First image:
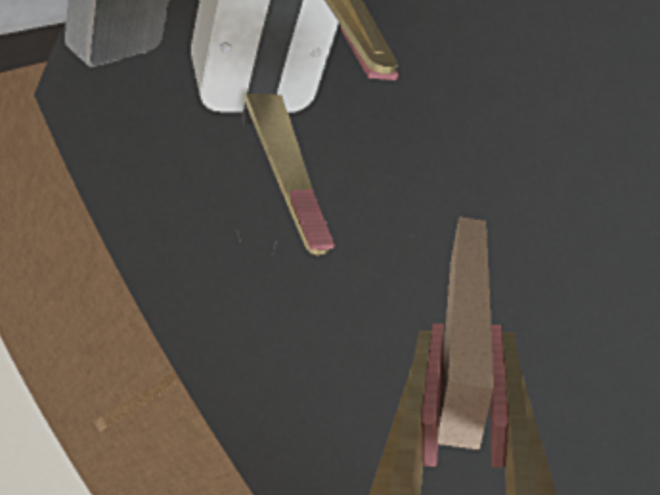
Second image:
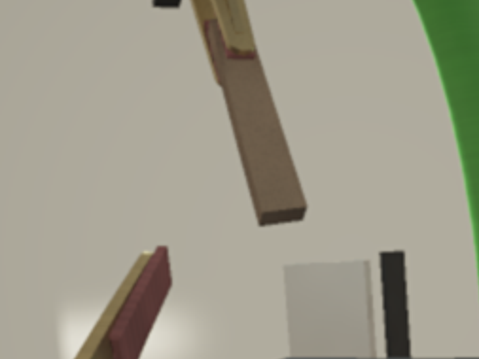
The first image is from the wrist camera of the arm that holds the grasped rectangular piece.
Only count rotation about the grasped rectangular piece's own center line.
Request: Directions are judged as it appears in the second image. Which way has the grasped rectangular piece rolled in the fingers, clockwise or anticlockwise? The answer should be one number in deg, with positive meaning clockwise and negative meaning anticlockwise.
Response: -8.8

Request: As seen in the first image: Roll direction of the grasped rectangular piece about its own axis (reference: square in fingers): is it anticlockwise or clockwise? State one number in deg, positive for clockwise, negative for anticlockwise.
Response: 8.8

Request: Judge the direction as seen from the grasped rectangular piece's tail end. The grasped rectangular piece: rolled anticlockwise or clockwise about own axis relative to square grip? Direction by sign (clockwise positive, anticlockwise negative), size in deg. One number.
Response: 8.8

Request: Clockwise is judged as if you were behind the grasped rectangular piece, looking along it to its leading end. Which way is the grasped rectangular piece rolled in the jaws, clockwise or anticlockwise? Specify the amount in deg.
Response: Clockwise, 8.8°

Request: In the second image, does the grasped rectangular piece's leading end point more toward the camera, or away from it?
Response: Toward
